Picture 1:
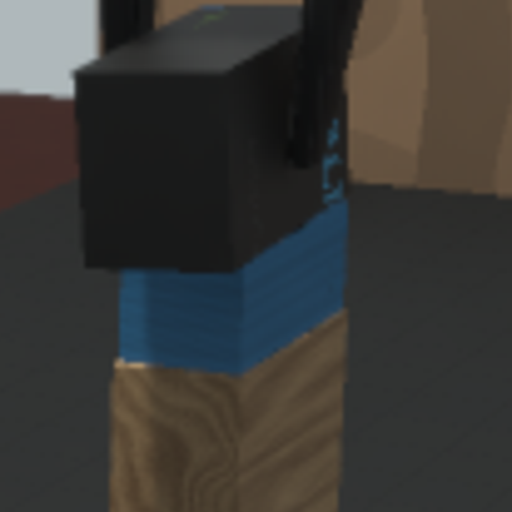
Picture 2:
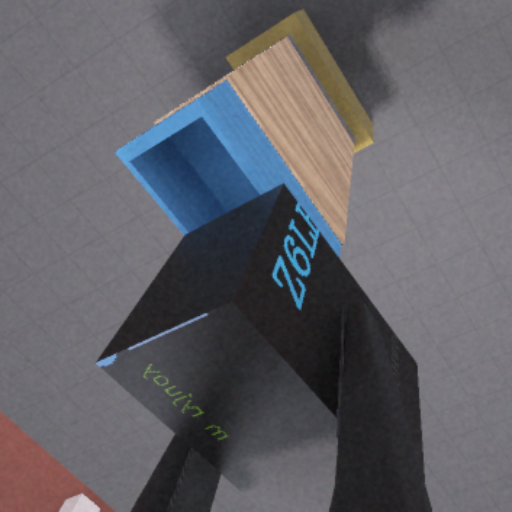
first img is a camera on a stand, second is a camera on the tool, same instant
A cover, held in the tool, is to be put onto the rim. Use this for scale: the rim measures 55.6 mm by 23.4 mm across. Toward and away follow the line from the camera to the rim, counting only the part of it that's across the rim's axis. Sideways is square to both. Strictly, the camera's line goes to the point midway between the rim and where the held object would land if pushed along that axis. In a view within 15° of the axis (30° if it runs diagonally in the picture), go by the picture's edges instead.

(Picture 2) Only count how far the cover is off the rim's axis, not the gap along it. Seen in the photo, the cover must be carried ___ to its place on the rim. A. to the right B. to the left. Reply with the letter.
B

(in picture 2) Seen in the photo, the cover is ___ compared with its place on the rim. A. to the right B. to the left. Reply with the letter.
A

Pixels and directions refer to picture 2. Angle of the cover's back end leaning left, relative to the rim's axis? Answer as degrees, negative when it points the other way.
1

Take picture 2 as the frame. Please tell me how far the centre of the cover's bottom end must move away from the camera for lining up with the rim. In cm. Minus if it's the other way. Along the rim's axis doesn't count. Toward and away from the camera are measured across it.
-1.1

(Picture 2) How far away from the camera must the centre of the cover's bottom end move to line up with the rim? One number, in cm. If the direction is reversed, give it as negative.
-1.1

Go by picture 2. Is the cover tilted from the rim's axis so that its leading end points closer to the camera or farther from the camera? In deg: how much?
Closer, 5 degrees

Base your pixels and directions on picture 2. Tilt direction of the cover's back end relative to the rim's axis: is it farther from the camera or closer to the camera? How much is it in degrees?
Farther, 5 degrees
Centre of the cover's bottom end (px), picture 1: (220, 230)
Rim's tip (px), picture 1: (238, 224)
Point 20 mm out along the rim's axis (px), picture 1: (242, 118)
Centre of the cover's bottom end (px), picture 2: (308, 302)
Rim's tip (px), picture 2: (231, 224)
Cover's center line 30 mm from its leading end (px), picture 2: (281, 421)
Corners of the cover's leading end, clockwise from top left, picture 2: (185, 233), (284, 182), (417, 362), (326, 394)
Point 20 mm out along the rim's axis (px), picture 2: (202, 276)
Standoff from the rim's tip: 0.4 cm
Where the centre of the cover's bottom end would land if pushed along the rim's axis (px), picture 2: (310, 290)
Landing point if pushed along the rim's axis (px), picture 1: (219, 255)
